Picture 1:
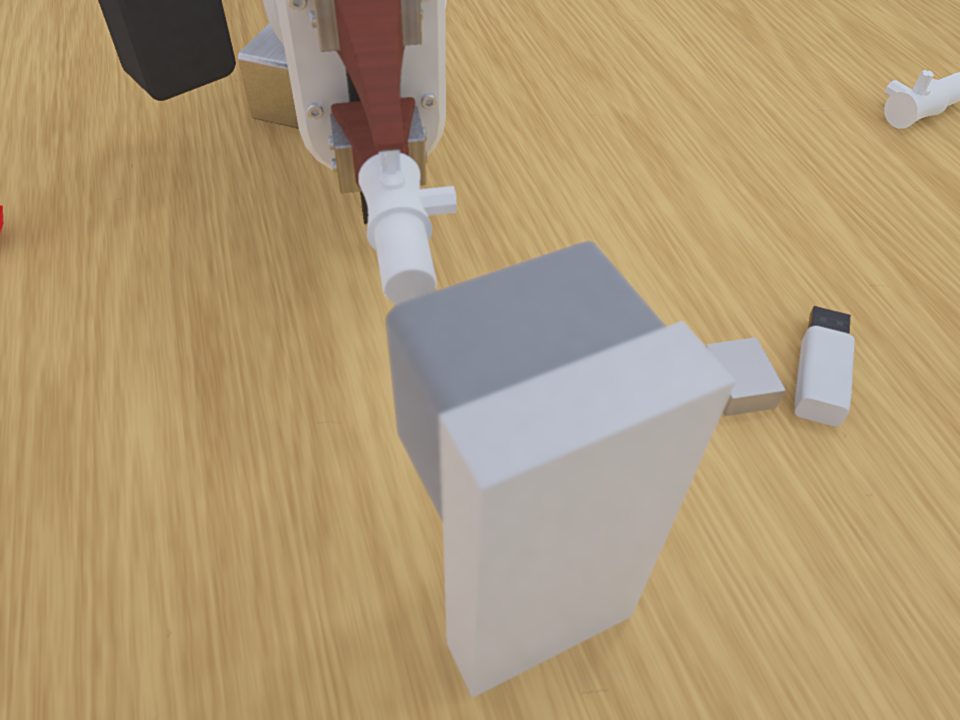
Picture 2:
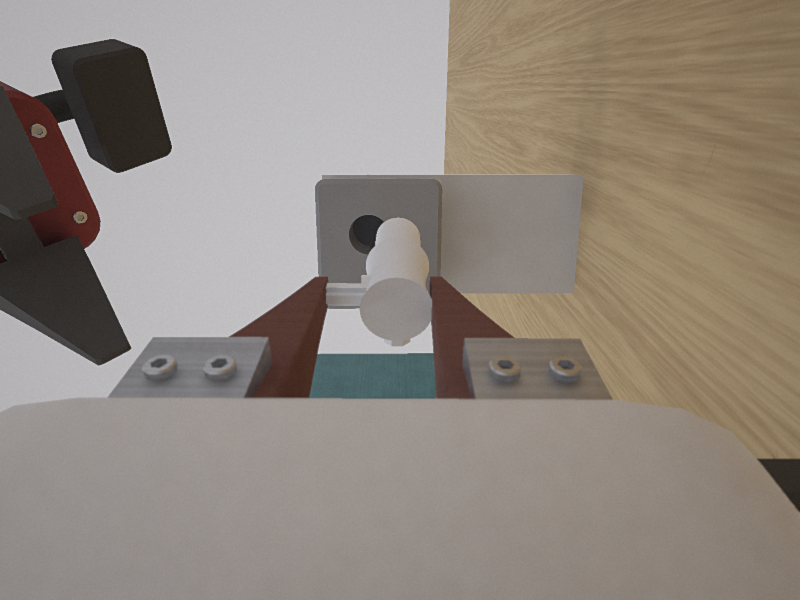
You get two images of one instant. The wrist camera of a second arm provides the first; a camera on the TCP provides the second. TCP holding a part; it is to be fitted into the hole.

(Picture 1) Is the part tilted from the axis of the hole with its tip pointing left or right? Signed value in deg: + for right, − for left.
-15

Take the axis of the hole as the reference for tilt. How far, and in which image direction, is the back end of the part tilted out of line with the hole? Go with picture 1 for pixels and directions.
15° to the right

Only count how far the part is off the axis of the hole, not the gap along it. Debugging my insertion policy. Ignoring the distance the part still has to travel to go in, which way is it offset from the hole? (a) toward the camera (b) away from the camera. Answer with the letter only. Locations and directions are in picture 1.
b

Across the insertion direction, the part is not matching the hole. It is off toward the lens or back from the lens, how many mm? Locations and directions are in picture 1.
Back from the lens, 7.9 mm.
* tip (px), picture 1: [410, 288]
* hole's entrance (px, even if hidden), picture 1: [472, 336]
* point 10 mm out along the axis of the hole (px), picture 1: [450, 303]
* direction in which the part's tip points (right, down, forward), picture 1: [0.19, 0.77, -0.61]
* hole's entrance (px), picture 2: [368, 234]
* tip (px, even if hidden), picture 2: [398, 237]
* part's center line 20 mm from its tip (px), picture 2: [397, 269]
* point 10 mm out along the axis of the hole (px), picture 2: [367, 238]
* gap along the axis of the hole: 26.2 mm
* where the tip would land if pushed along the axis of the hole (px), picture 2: [397, 227]
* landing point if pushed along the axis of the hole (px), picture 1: [460, 370]

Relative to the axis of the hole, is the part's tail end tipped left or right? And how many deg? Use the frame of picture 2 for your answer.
1° left
